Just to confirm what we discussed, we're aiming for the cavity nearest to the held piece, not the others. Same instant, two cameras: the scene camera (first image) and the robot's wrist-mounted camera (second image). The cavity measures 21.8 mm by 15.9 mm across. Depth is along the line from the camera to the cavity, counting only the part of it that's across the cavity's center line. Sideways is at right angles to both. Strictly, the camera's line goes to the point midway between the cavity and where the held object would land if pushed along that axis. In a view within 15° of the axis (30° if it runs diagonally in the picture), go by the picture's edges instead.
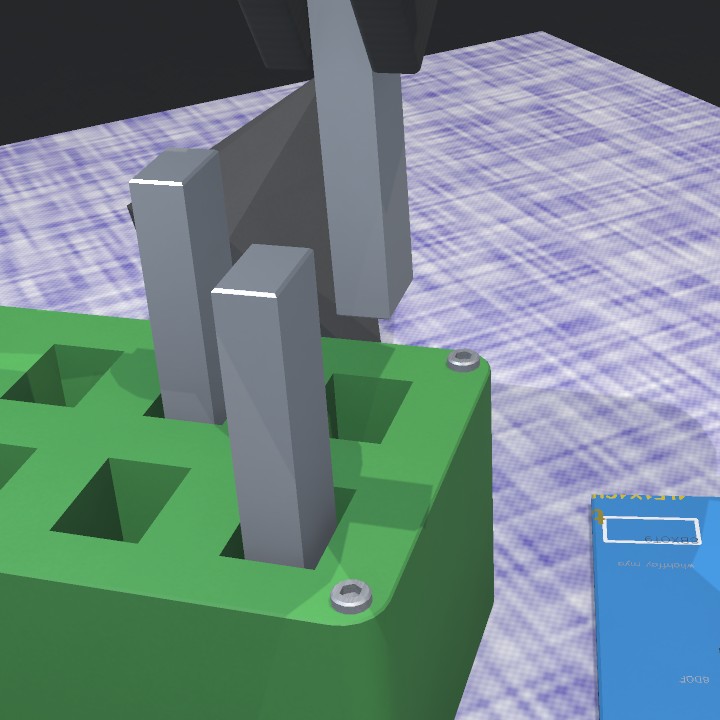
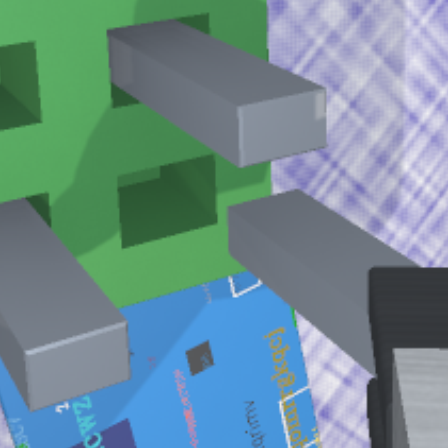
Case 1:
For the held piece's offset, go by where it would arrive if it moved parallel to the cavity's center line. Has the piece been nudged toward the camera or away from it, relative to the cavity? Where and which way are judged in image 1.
Away from it
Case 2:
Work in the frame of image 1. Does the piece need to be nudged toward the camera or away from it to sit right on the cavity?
Toward it
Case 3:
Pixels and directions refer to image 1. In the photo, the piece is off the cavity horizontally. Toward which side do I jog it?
The left side
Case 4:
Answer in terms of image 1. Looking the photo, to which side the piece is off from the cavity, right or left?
Right
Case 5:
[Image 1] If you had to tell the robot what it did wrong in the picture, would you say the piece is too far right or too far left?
I'd say it's too far right.
